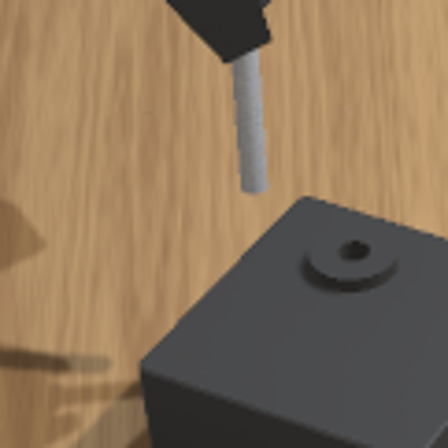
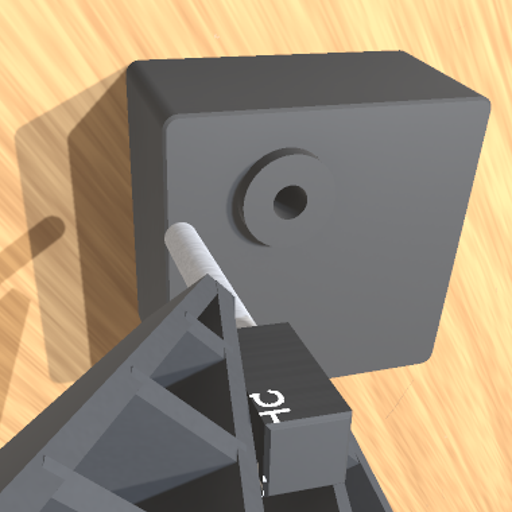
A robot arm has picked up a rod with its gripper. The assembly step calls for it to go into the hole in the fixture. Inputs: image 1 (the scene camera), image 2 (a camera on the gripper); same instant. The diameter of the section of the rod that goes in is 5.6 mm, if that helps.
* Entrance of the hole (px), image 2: (290, 202)
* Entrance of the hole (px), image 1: (353, 251)
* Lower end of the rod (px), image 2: (180, 238)
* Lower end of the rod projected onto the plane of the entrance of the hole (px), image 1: (258, 222)
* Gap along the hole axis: 9.2 mm
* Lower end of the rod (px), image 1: (254, 187)
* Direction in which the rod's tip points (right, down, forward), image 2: [-0.28, -0.51, 0.82]

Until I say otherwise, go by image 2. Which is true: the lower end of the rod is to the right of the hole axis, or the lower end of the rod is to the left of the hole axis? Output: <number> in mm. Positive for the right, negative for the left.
-23.1

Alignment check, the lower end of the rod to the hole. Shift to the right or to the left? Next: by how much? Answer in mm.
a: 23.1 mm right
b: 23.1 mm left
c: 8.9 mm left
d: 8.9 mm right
a

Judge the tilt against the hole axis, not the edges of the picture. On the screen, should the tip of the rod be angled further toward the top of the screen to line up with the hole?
Yes

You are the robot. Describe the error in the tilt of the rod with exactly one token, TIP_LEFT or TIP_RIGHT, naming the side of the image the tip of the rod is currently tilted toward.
TIP_RIGHT

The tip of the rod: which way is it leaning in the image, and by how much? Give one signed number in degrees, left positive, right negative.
-1.6°
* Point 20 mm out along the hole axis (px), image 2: (332, 252)
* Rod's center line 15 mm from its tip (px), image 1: (249, 124)
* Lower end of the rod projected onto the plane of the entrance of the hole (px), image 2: (168, 215)
